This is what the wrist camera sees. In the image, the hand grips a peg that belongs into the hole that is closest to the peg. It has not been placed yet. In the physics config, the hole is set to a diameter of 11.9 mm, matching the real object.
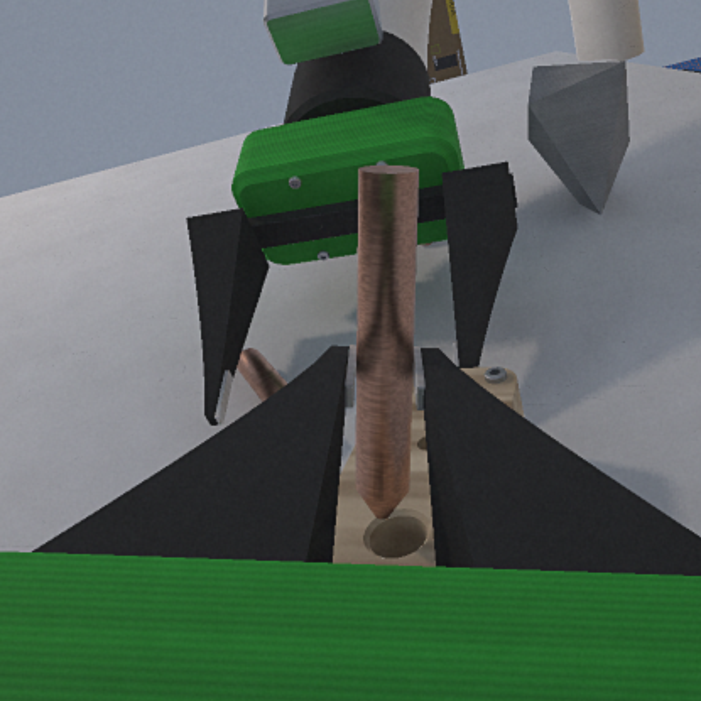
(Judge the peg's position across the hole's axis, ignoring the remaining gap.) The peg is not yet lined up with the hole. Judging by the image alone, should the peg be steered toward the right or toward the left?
Toward the right

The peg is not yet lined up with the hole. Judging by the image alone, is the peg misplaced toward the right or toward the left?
Toward the left

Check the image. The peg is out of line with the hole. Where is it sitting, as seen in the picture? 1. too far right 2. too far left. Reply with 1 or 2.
2

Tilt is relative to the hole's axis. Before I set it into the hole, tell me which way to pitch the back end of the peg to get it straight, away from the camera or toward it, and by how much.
Toward the camera by 4°

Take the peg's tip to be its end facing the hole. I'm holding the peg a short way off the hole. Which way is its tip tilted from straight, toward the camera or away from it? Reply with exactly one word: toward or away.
toward

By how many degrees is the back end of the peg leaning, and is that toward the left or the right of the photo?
15°, toward the right.
